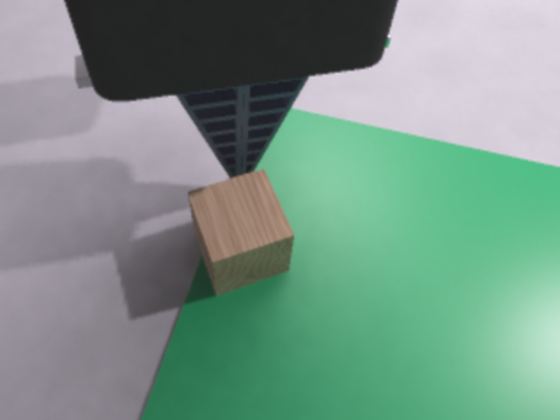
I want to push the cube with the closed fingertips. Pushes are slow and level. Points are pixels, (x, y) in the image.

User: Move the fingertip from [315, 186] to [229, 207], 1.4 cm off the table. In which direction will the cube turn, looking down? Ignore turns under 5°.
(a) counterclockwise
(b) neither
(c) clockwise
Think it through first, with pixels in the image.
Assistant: In the image, it goes mostly left.
The center of mass is at [240, 232]. Projected to the push's height, it's at [240, 238].
The push's line passes above the center of mass.
Pushing left, above the center of mass, turns it counterclockwise.
Answer: a
